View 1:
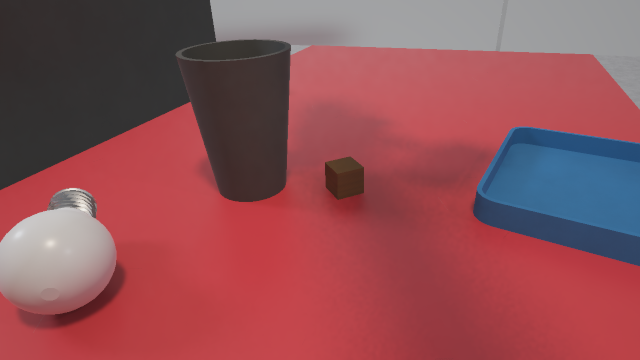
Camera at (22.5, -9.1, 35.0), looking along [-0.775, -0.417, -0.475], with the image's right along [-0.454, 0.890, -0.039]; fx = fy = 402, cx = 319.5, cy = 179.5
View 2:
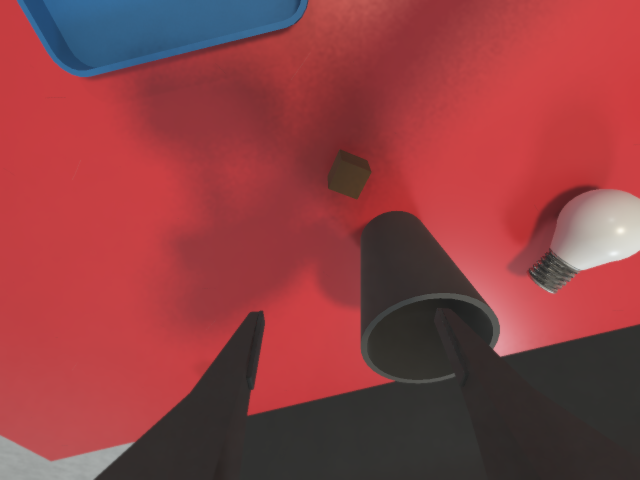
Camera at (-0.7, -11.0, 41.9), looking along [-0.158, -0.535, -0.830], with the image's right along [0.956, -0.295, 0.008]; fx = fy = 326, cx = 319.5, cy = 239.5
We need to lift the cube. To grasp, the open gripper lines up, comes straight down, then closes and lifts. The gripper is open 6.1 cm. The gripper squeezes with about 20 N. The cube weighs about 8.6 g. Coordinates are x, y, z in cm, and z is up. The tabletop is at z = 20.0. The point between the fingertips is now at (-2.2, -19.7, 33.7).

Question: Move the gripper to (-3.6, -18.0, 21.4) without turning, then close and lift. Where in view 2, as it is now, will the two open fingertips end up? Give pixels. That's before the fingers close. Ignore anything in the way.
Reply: (259, 160) and (353, 159)

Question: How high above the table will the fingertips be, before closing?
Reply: 1.4 cm

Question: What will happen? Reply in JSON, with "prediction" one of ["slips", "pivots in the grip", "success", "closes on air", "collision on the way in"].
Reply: {"prediction": "collision on the way in"}

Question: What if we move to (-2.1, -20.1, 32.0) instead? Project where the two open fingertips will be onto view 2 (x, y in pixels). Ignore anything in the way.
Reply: (276, 289) and (427, 287)

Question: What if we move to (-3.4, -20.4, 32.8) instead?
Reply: (246, 318) and (399, 316)
